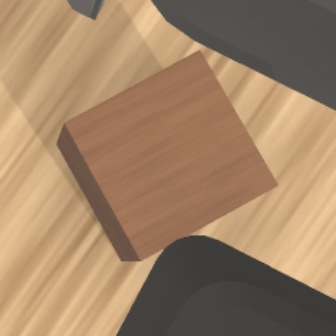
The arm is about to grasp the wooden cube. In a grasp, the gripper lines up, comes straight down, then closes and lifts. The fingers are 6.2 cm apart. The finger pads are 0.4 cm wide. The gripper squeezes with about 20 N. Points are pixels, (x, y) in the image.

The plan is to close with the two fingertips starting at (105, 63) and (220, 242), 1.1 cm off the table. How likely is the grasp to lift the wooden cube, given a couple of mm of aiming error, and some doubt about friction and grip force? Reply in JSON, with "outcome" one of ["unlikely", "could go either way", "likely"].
{"outcome": "likely"}
